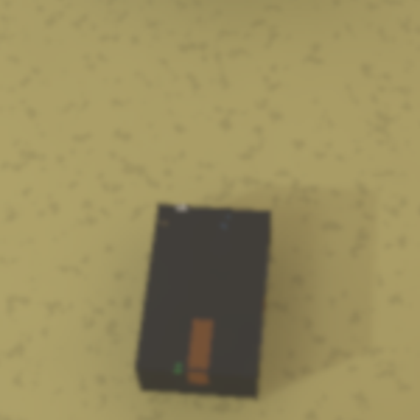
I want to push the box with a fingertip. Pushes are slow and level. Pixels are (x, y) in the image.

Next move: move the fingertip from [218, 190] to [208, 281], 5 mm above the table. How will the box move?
It slides along with almost no turn.
